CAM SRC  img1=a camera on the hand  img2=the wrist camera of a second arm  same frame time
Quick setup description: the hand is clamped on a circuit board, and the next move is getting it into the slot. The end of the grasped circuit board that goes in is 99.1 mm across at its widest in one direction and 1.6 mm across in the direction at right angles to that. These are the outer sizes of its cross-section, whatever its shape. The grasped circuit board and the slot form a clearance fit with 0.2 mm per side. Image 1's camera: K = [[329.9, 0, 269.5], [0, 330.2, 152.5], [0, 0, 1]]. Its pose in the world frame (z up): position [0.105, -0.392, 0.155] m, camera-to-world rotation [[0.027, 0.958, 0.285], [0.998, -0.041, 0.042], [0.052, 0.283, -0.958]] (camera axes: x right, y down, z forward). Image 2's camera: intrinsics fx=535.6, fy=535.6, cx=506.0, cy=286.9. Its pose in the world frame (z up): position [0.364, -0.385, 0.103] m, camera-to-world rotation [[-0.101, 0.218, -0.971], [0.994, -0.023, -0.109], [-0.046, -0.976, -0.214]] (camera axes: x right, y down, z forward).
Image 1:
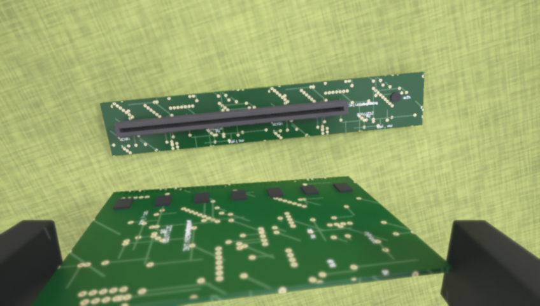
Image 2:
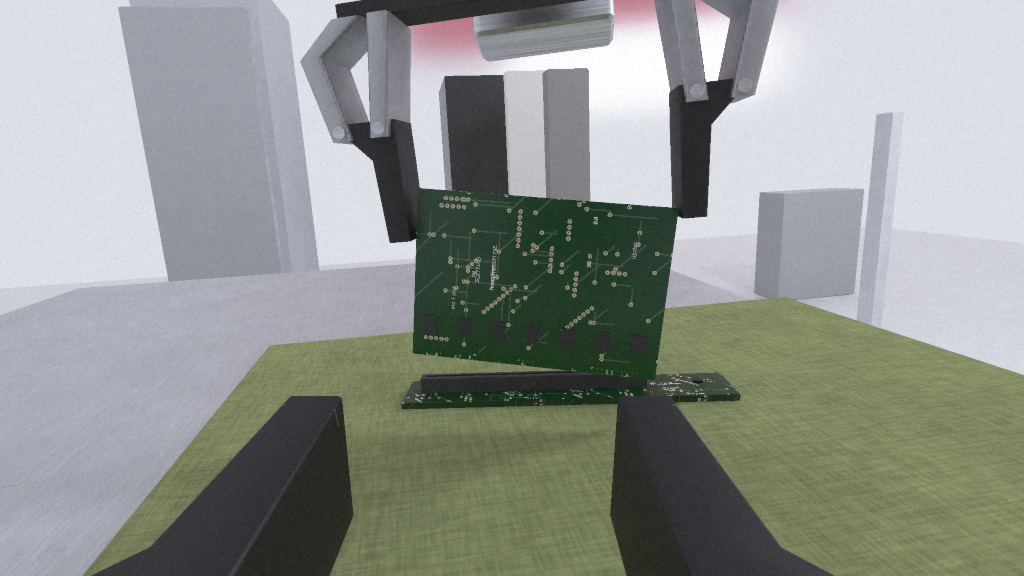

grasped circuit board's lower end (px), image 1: (237, 185)
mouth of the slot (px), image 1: (232, 119)
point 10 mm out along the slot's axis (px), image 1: (231, 124)
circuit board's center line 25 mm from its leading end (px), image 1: (242, 210)
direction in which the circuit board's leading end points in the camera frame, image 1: [-0.17, -0.27, 0.95]
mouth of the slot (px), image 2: (532, 373)
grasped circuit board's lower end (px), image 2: (531, 366)
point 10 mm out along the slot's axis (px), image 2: (531, 352)
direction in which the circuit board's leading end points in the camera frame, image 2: [-0.07, 0.97, 0.22]
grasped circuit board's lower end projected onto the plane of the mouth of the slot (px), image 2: (532, 396)
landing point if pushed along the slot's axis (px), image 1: (238, 174)

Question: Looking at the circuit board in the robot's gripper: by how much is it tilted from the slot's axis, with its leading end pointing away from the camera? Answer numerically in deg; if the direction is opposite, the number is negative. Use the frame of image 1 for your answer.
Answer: 2

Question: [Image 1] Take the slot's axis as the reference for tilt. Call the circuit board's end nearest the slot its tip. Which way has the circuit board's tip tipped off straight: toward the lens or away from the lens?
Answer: Away from the lens, by 2°.

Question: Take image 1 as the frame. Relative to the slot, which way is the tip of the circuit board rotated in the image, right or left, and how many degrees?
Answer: Left, 6 degrees

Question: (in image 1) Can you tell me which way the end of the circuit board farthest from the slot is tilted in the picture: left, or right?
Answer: Right

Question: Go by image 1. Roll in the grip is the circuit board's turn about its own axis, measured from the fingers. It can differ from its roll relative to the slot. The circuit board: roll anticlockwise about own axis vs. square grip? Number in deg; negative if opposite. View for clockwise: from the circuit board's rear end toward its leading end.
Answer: 0

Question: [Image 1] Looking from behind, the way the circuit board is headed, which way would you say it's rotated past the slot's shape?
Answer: Clockwise.

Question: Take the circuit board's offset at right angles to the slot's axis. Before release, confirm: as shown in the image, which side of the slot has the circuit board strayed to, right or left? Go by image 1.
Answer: Right

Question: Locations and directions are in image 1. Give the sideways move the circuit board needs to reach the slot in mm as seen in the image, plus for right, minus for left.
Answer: -6.9 mm

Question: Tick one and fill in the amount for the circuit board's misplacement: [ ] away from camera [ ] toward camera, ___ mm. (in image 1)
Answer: Away from camera, 24.8 mm
